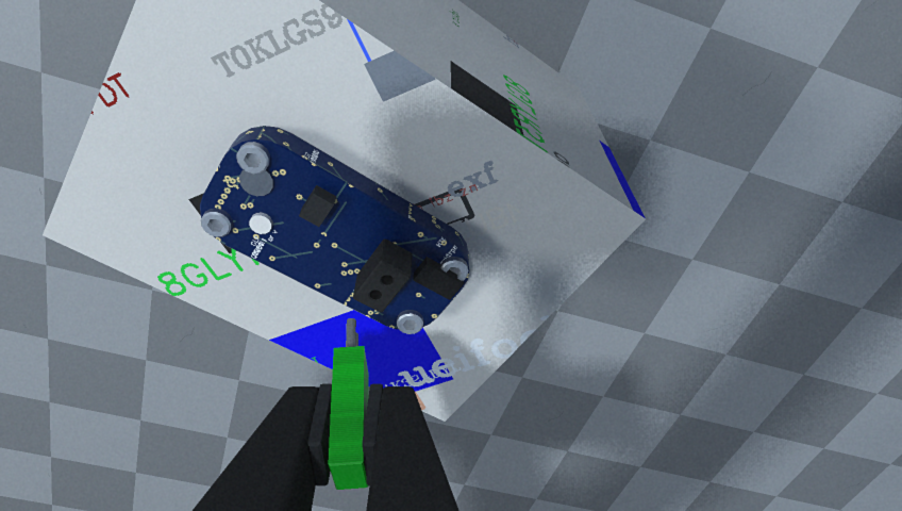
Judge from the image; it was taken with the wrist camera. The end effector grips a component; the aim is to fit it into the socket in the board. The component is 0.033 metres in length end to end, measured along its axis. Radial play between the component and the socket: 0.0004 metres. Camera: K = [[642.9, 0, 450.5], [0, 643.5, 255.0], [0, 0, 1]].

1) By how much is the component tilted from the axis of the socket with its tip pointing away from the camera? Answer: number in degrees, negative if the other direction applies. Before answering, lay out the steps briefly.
If it were straight, the component would be seen about 41° from end-on
It's seen about 54° from end-on
Its back end leans 54 - 41 = 13° further from the camera, so its tip points nearer to the camera
So: -13
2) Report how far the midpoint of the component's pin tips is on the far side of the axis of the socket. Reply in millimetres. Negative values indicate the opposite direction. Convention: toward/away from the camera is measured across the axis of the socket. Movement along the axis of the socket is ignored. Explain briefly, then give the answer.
Tip at (352, 327), socket at (381, 288)
Gap along the axis ≈ 11.8 mm
Pushed straight in, it lands at (358, 294)
Its miss has a component of 9.3 px further from the camera
Scale that way ≈ 3.45 px/mm
Offset = 9.3 / 3.45 = 2.7 mm
So: 2.7
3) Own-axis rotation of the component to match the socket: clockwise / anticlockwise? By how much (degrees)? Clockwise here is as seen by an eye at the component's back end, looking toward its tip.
clockwise, 35°
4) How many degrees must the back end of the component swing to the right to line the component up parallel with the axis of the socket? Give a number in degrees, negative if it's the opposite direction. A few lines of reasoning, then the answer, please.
Tip at (352, 327)
30 mm back along its center line: (349, 460)
If it were straight, that would be at (332, 438)
The difference has a component of 19.5 px to the right
At about 5.58 px/mm, that's 19.5 / 5.58 = 3.5 mm
Its back end leans asin(3.5 / 30) = 7° that way, so its tip points to the left
So: -7
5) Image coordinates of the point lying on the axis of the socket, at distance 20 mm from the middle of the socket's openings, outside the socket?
(373, 347)
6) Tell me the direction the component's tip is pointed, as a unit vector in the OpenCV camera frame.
[-0.08, -0.74, 0.66]
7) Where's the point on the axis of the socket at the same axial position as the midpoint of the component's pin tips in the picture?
(377, 321)
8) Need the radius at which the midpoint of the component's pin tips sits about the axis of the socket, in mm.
5.6 mm
